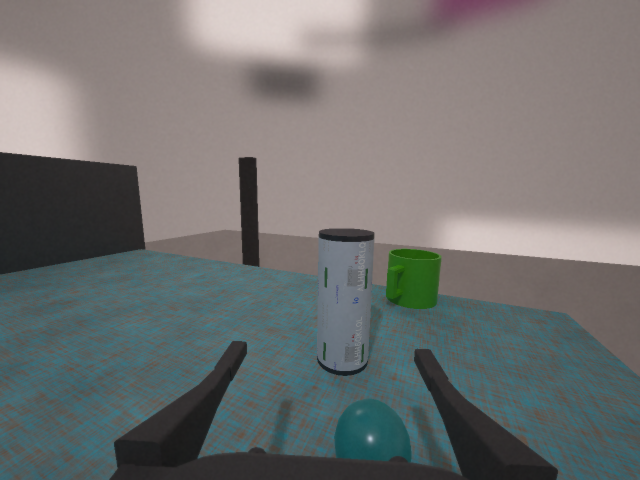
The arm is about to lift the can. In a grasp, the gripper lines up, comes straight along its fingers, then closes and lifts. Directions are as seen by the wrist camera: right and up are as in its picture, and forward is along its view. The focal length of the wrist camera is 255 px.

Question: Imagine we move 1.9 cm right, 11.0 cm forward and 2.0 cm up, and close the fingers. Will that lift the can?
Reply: Yes.

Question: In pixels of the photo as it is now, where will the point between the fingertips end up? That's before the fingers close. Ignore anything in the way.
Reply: (344, 281)
